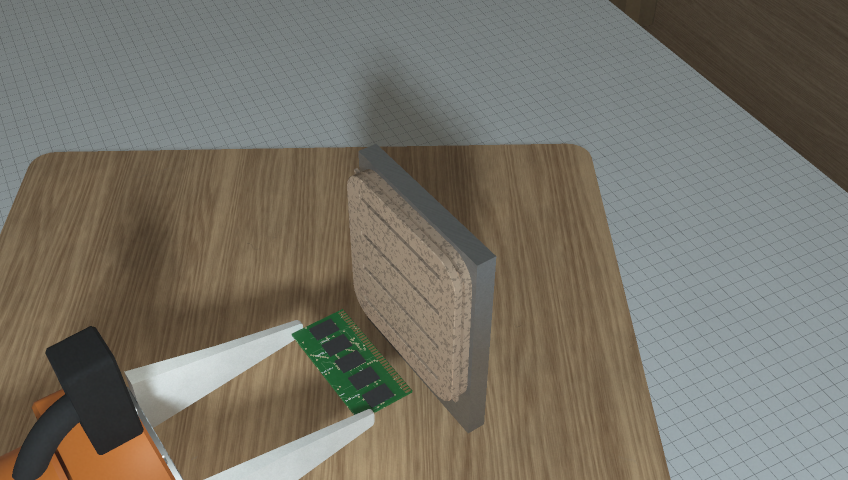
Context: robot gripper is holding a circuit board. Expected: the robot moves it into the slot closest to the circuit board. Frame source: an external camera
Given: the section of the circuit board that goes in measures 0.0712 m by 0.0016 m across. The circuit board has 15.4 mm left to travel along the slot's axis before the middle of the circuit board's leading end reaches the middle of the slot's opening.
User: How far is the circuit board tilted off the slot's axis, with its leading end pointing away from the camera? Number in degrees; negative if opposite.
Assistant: 0

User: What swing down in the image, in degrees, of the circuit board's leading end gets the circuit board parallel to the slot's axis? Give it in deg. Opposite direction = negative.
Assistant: 0

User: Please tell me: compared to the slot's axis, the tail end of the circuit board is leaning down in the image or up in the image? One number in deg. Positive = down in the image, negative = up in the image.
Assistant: 0

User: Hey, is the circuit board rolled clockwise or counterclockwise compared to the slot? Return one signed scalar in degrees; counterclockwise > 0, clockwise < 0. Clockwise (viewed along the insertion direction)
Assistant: 0

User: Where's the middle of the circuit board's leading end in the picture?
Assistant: (376, 348)

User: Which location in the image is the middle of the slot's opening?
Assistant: (399, 336)

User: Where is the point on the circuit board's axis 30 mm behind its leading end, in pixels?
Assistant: (329, 373)

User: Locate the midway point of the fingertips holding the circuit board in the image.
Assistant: (335, 369)

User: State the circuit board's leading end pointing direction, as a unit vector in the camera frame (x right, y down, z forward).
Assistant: [0.82, -0.39, 0.42]

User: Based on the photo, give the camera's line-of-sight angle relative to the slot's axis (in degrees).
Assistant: 69°

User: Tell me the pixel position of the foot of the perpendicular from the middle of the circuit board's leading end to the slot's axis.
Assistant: (376, 348)

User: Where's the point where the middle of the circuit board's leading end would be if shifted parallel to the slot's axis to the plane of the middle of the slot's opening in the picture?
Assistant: (399, 336)
